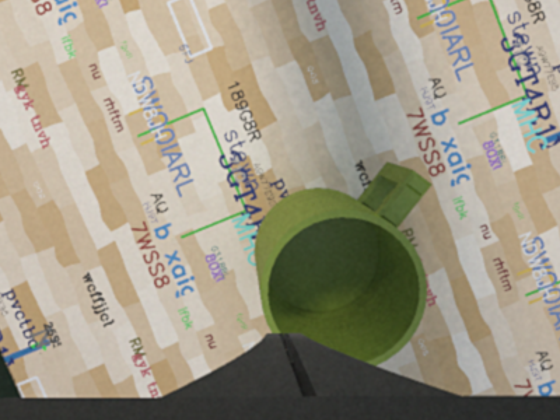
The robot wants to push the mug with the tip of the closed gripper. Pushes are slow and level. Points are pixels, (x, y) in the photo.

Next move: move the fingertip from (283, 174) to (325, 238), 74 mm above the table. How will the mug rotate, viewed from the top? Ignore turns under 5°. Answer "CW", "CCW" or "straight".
straight

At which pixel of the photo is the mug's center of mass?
(334, 257)

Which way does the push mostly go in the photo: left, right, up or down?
down
